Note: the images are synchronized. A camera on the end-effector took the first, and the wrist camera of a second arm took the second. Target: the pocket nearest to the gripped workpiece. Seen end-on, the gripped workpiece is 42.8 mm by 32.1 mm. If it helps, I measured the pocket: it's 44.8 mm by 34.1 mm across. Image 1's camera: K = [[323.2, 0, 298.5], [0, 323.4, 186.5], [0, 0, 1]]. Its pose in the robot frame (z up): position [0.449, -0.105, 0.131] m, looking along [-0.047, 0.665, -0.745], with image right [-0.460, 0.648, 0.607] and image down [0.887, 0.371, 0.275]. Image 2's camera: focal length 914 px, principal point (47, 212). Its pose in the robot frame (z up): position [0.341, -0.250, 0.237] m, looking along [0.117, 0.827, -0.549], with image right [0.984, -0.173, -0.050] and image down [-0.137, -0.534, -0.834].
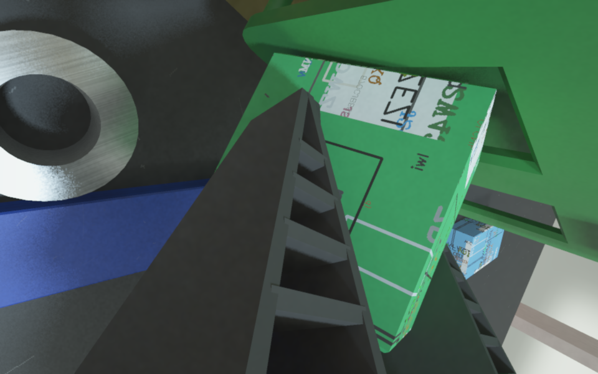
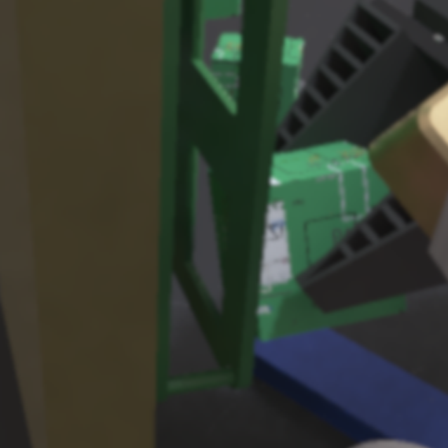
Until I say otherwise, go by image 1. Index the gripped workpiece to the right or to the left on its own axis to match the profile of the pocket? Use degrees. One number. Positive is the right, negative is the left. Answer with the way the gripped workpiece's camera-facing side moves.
-19.3
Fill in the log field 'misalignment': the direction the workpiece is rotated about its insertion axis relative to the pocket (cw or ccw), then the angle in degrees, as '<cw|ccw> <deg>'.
cw 19.3
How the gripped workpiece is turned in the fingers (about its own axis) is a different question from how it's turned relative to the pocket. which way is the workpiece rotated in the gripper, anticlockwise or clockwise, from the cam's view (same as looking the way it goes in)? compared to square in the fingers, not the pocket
clockwise
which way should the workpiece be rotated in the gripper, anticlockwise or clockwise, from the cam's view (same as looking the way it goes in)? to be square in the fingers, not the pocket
anticlockwise
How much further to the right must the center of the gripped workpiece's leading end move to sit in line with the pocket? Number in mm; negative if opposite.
6
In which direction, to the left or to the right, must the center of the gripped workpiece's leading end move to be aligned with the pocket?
right
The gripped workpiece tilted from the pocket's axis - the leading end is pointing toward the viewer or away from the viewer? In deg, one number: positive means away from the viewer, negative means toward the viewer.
2.9
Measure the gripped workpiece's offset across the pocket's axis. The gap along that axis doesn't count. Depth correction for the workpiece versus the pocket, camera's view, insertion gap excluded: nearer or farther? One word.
farther
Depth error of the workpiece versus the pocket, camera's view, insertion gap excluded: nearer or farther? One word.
nearer
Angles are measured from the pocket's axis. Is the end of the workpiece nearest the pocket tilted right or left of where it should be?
left
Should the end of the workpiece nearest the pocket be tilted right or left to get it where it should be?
right
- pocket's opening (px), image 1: (409, 117)
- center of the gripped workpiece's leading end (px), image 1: (382, 109)
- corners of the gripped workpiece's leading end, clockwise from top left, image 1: (278, 52), (493, 87), (476, 160), (325, 120)
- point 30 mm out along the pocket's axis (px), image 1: (351, 232)
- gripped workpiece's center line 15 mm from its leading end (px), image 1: (355, 168)
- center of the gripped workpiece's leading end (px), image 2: (231, 251)
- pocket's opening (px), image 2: (216, 232)
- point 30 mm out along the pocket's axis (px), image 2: (315, 217)
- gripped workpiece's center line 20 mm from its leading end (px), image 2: (299, 237)
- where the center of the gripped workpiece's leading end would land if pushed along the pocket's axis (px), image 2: (224, 252)
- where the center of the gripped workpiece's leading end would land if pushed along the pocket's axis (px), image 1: (386, 100)
